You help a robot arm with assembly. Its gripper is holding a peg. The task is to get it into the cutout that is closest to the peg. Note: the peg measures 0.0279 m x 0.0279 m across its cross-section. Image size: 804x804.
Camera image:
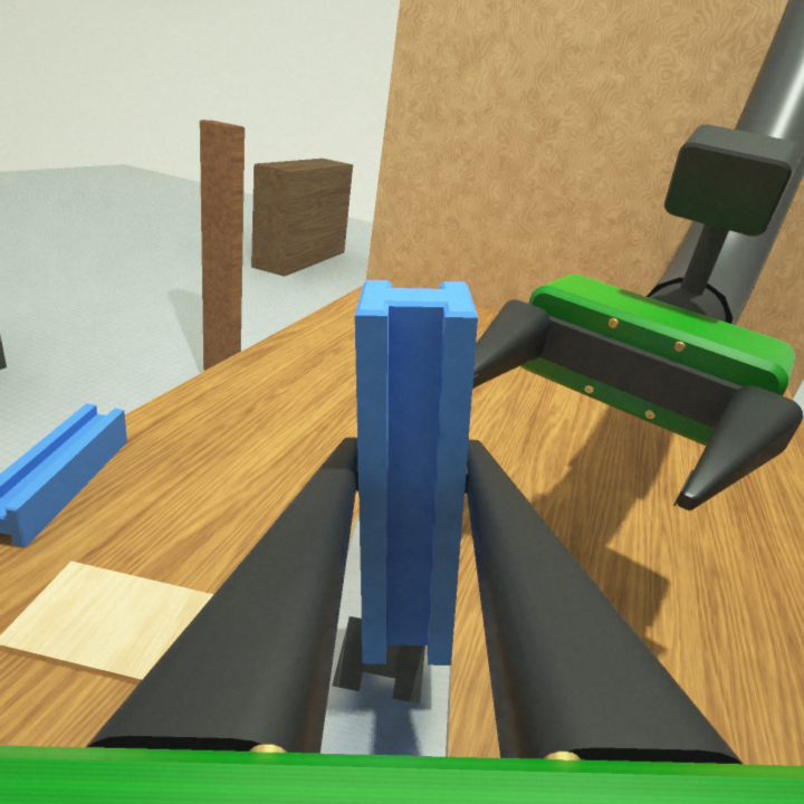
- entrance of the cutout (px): (382, 657)
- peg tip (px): (407, 631)
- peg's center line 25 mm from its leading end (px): (408, 574)
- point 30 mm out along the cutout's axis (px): (394, 596)
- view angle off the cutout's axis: 38°
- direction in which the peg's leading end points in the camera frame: [-0.01, 0.89, 0.45]
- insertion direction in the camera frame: [-0.15, 0.87, 0.47]
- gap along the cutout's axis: 0.0172 m
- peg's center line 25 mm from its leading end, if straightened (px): (419, 577)
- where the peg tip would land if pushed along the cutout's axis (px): (399, 664)
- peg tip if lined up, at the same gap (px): (388, 623)

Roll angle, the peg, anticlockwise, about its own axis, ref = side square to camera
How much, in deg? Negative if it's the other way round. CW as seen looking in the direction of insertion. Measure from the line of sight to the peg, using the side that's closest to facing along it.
1

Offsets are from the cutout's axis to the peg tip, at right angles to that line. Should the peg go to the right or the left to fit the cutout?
It should go to the left.

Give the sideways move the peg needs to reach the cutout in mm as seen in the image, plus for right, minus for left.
-6.6 mm

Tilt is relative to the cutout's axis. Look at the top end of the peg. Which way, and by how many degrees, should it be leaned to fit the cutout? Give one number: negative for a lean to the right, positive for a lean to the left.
-8°

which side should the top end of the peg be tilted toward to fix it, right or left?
right

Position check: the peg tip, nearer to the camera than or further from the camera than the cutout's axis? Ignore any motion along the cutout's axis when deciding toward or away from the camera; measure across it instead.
nearer

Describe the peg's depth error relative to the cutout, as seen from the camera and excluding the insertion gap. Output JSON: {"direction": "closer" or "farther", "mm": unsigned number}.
{"direction": "closer", "mm": 1.5}

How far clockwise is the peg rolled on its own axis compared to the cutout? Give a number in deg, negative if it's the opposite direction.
-6

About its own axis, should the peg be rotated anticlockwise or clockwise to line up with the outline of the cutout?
clockwise

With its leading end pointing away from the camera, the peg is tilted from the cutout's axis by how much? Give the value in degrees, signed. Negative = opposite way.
-1
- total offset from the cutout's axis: 0.0067 m
